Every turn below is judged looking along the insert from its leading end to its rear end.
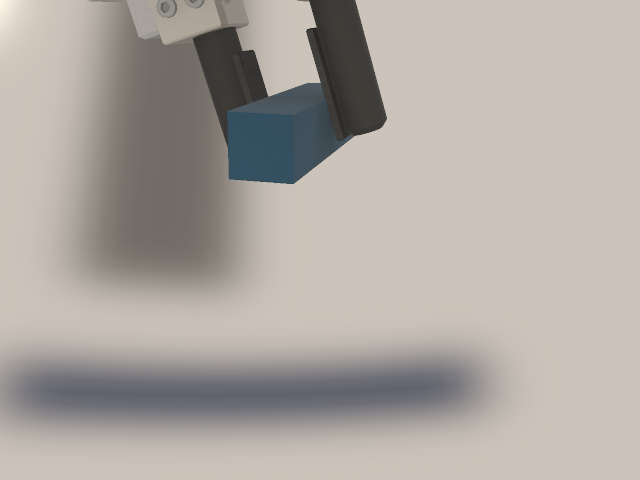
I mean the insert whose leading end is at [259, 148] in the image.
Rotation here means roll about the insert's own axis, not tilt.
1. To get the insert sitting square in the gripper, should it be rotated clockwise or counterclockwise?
counterclockwise
